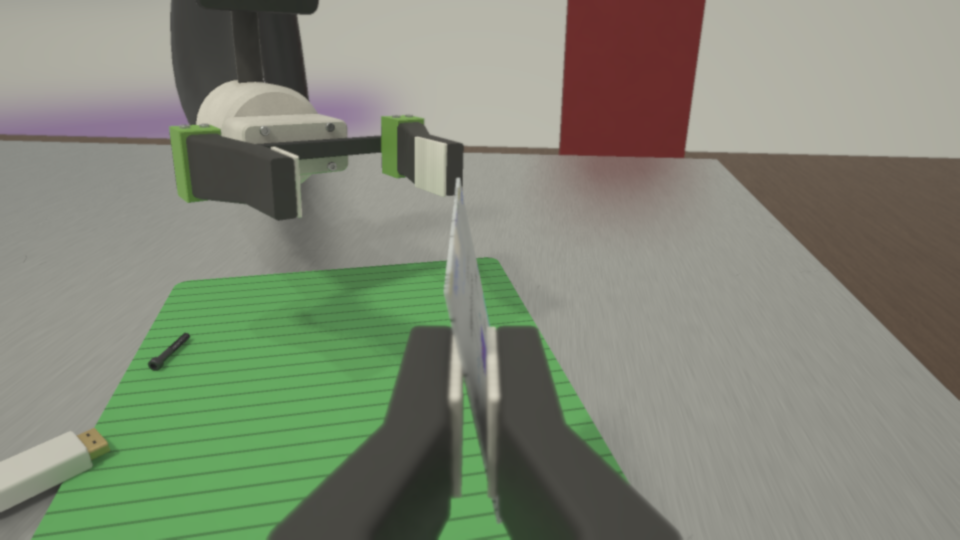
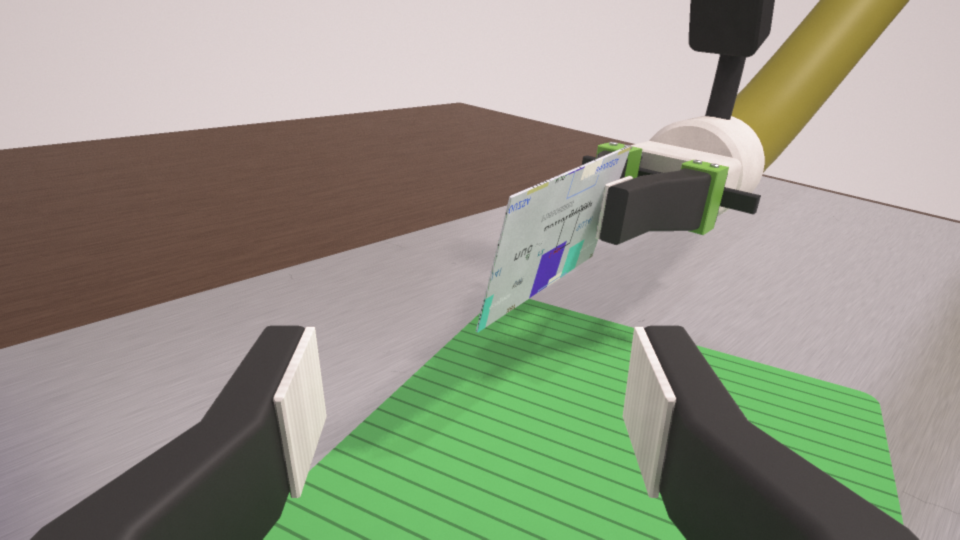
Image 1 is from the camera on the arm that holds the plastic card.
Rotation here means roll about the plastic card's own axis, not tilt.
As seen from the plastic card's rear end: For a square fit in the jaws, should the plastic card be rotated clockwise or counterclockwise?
clockwise
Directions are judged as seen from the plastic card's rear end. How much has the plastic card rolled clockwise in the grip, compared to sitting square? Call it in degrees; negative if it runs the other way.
-11
